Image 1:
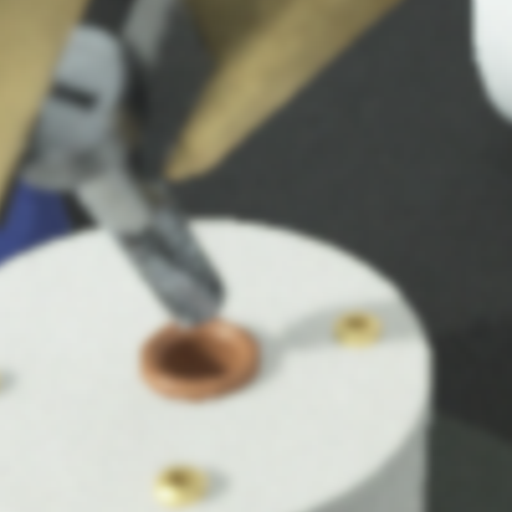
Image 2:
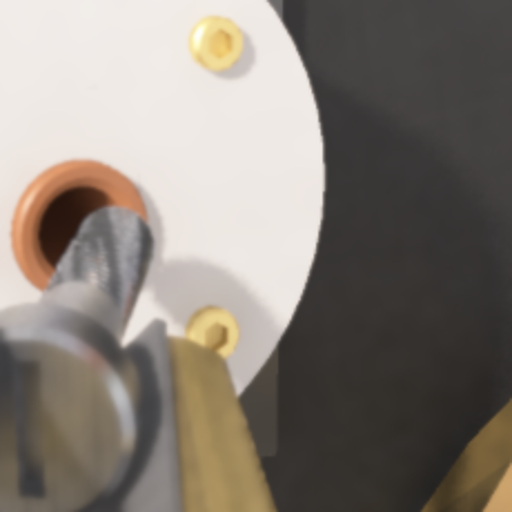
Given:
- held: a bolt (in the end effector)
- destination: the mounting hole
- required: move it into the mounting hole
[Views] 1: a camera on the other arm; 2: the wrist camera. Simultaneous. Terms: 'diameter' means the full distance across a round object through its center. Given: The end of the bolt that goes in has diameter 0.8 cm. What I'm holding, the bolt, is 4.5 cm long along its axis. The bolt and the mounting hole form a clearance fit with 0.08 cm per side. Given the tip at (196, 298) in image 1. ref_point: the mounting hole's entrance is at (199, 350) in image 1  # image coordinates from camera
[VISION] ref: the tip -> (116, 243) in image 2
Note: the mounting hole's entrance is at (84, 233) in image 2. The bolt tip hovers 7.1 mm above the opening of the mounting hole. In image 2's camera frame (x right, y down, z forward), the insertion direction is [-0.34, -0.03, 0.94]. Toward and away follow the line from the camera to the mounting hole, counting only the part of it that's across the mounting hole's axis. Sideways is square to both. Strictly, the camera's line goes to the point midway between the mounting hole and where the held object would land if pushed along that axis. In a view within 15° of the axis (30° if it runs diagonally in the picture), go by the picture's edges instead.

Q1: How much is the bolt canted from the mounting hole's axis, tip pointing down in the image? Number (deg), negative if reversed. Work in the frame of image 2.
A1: -19
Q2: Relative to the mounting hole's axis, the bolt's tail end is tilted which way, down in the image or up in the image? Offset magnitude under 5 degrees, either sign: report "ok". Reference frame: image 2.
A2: down
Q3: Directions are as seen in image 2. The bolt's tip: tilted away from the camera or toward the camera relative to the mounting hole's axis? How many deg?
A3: away, 25 degrees
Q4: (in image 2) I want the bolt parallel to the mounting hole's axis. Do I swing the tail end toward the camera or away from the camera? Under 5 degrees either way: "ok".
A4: away
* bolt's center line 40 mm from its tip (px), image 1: (73, 119)
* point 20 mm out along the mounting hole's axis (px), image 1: (190, 207)
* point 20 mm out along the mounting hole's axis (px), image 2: (165, 278)
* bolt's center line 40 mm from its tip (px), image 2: (43, 400)
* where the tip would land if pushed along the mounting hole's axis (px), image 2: (90, 228)
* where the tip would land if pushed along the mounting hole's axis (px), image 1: (199, 346)
